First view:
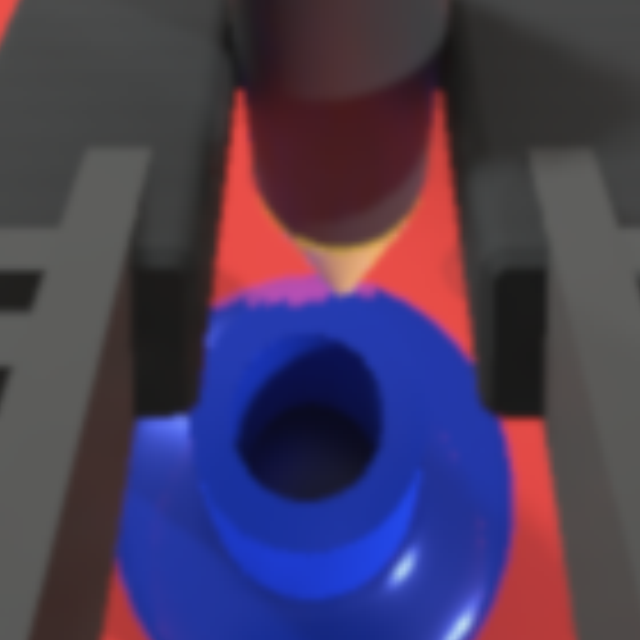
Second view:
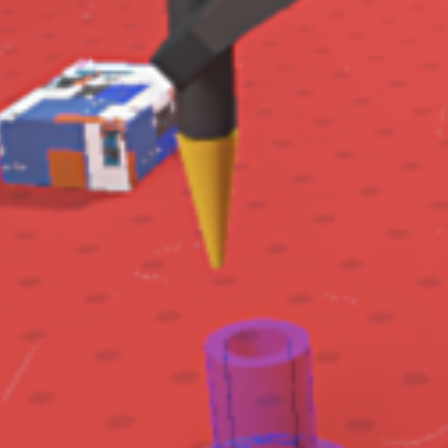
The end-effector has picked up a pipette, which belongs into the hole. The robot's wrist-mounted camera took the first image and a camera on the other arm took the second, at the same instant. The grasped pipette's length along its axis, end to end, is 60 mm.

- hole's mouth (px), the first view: (307, 415)
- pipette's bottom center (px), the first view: (340, 278)
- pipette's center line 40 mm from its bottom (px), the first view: (339, 50)
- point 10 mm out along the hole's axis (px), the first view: (305, 383)
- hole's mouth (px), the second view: (257, 342)
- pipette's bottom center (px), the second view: (218, 266)
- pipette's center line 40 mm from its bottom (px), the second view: (200, 33)
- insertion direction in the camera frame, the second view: [0.01, 0.86, 0.50]
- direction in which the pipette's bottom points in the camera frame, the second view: [0.01, 0.86, 0.50]
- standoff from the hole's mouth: 13 mm
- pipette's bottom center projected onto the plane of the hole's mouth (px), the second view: (224, 335)
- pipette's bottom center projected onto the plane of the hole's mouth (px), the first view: (340, 327)
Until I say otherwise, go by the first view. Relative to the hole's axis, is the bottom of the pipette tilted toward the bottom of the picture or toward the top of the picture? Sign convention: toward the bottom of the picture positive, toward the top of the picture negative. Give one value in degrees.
0
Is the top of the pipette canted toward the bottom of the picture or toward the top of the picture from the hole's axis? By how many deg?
0°
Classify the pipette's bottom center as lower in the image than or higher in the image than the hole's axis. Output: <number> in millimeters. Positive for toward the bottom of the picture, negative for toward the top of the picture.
-6
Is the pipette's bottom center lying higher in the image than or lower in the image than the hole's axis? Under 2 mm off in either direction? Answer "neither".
higher
